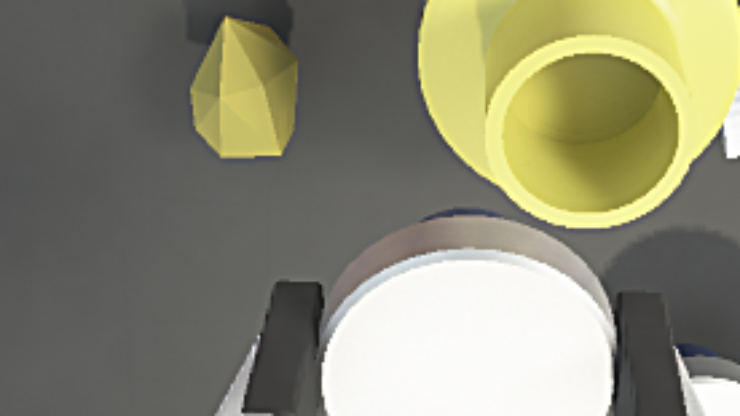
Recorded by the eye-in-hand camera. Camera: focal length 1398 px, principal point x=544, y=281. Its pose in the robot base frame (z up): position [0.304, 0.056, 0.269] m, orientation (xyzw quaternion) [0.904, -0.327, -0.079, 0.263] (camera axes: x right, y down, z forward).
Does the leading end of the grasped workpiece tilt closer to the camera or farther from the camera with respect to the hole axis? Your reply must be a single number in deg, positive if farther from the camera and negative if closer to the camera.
-1
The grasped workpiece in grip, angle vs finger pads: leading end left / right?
Left
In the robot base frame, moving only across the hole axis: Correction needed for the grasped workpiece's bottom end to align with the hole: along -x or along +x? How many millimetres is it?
19.3 mm +x
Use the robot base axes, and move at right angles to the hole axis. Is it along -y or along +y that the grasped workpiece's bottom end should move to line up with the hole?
-y
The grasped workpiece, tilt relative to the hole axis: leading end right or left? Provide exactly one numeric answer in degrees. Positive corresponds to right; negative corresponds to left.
-2
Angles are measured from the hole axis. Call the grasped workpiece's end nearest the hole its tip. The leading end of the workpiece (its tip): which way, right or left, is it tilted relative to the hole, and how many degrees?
Left, 2°
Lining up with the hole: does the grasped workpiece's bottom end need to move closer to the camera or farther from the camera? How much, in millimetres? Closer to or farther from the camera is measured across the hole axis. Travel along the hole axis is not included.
6.2 mm closer
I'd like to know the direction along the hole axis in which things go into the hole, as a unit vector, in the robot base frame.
[0.00, 0.00, -1.00]
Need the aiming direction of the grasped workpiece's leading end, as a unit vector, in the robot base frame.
[-0.02, 0.03, -1.00]
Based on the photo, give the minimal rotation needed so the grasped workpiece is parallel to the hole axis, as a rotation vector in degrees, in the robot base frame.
[-2, -1, 0]
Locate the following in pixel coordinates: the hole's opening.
x=590, y=135
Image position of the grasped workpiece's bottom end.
x=465, y=272
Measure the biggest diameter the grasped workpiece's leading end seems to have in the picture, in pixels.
149
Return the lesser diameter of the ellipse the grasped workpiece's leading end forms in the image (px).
126
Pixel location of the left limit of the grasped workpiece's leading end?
x=391, y=277
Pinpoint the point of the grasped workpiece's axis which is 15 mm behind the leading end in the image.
x=467, y=332
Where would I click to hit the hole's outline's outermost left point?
x=502, y=139
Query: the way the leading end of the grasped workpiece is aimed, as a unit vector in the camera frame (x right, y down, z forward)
[-0.06, -0.54, 0.84]
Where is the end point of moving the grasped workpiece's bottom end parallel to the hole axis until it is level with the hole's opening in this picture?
x=469, y=176
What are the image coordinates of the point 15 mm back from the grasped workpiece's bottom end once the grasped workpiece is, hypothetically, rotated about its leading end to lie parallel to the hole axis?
x=463, y=331
